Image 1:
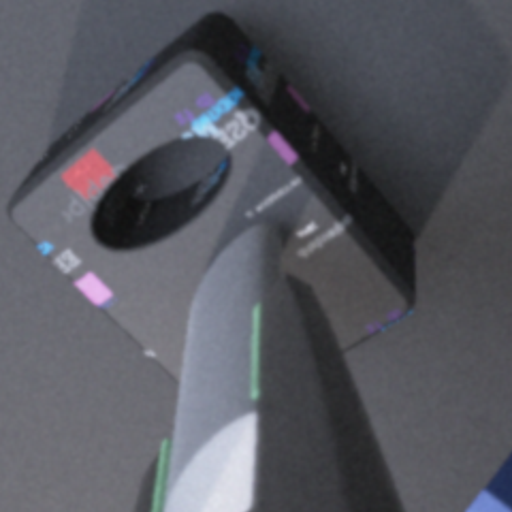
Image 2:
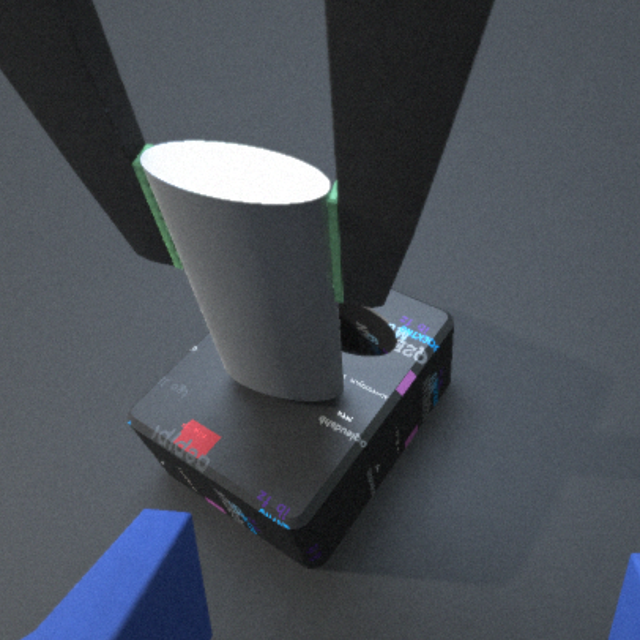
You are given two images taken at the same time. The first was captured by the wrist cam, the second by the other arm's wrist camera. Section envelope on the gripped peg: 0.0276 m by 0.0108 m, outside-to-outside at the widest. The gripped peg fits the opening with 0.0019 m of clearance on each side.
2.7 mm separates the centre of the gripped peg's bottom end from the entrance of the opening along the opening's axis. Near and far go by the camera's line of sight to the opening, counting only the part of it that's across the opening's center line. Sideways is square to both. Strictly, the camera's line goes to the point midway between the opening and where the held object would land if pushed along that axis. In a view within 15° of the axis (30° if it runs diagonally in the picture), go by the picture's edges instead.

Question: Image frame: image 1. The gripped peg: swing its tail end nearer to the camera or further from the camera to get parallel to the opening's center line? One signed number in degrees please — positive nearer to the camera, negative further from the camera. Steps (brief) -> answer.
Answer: Tip at (234, 283)
50 mm back along its center line: (222, 459)
If it were straight, that would be at (182, 471)
The difference has a component of 22.4 px nearer to the camera
At about 5.19 px/mm, that's 22.4 / 5.19 = 4.3 mm
Its tail end leans asin(4.3 / 50) = 5° that way, so its tip points further from the camera
Answer: -5

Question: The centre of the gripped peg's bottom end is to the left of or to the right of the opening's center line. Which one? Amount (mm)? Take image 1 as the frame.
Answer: right, 18.2 mm

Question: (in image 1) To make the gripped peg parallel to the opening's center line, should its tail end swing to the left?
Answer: yes

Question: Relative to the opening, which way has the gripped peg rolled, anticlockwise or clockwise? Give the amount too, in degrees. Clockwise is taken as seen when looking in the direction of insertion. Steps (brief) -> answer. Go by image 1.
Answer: Across its tip, its midline runs from (208, 270) to (259, 296)
Matched to the opening, that would run from (214, 263) to (253, 303)
So it's rolled about 19° anticlockwise
Answer: anticlockwise, 19°

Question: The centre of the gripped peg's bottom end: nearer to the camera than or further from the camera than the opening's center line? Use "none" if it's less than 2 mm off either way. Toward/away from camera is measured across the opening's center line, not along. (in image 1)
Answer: further

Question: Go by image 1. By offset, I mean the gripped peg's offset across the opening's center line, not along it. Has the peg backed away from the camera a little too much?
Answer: Yes
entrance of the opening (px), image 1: (158, 195)
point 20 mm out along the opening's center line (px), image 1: (131, 252)
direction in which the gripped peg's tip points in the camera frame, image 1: [-0.02, -0.56, 0.83]
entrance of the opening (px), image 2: (339, 321)
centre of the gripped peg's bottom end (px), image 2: (283, 375)
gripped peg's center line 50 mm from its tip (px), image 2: (240, 199)
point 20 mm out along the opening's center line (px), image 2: (327, 259)
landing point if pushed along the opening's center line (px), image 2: (285, 382)
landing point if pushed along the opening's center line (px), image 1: (236, 276)

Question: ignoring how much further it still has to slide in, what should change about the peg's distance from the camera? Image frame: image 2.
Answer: make it farther

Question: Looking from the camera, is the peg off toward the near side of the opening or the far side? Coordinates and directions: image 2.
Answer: Near side

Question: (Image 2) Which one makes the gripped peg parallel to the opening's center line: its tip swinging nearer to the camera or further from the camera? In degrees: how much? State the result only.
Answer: nearer, 6°

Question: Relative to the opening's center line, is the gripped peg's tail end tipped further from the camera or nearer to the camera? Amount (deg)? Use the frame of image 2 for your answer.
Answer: nearer, 6°
